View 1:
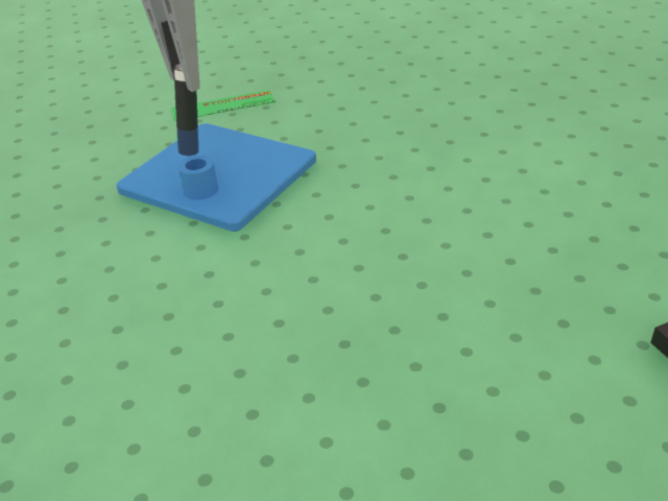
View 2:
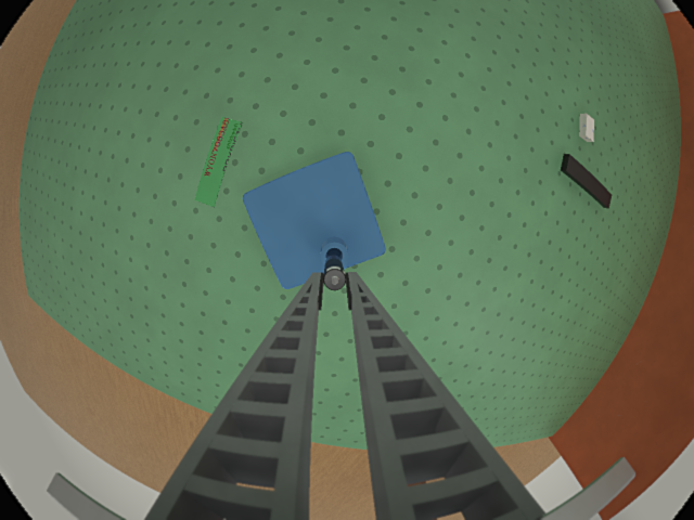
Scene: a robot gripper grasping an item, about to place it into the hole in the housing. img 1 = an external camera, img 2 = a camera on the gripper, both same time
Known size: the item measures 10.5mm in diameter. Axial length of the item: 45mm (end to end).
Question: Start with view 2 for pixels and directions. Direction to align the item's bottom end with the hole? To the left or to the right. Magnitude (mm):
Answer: Right, 0.7 mm
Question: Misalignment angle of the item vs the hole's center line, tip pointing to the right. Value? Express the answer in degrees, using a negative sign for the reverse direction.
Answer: -1
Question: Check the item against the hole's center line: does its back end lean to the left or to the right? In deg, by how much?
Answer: Right, 1°
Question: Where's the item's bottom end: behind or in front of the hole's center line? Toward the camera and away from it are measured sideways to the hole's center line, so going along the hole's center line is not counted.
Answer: Behind
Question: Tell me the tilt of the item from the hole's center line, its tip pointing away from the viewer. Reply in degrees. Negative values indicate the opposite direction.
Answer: 9
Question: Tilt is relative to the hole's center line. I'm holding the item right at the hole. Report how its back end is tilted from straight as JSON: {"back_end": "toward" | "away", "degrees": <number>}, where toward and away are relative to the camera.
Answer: {"back_end": "toward", "degrees": 9}
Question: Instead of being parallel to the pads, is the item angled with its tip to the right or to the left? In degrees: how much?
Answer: Left, 1°
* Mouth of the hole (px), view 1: (195, 164)
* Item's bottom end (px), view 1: (188, 151)
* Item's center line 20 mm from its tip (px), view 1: (186, 114)
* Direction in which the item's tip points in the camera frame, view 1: [-0.07, 0.84, 0.54]
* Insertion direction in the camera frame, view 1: [0.06, 0.79, 0.61]
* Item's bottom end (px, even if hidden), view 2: (333, 263)
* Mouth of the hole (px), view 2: (334, 255)
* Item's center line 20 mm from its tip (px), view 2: (334, 269)
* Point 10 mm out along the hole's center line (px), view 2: (334, 260)
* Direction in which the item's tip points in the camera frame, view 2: [-0.09, -0.16, 0.98]
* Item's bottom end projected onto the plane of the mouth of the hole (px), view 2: (333, 259)
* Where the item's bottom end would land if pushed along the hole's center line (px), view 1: (191, 165)
